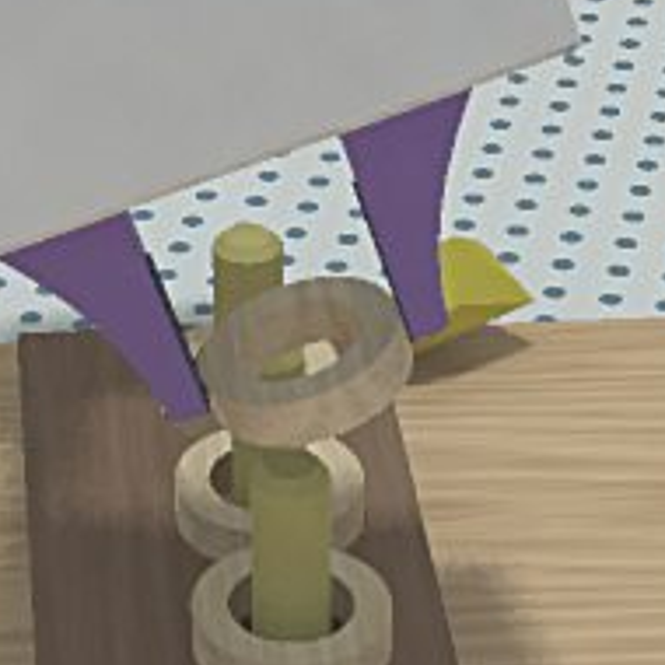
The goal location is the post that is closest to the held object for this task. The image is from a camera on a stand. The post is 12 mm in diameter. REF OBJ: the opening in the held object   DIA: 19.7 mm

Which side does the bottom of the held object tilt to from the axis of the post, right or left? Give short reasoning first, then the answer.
Bottom at (313, 381)
10 mm back along its center line: (293, 328)
If it were straight, that would be at (313, 324)
The difference has a component of 20.3 px left
At about 6.82 px/mm, that's 20.3 / 6.82 = 3.0 mm
Its tail end leans asin(3.0 / 10) = 17° that way, so its bottom points right
Answer: Right
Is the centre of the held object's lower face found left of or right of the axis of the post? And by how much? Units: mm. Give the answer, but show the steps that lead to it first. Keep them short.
Bottom at (313, 381), post at (290, 464)
Gap along the axis ≈ 13.0 mm
Pushed straight on, it lands at (313, 453)
Its miss has a component of 23.7 px right
Scale that way ≈ 6.68 px/mm
Offset = 23.7 / 6.68 = 3.5 mm
Answer: Right, 3.5 mm
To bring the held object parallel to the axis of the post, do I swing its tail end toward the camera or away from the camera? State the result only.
Away
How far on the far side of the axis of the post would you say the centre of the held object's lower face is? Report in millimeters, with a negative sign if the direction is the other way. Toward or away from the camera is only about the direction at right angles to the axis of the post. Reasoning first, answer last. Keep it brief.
Bottom at (313, 381), post at (290, 464)
Gap along the axis ≈ 13.0 mm
Pushed straight on, it lands at (313, 453)
Its miss has a component of 11.2 px away from the camera
Scale that way ≈ 3.82 px/mm
Offset = 11.2 / 3.82 = 2.9 mm
Answer: 2.9
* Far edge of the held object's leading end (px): (311, 322)
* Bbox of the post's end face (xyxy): [263, 448, 317, 479]
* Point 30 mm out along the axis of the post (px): (289, 294)
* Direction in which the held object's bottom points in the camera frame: [0.36, 0.82, 0.45]
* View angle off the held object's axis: 56 degrees
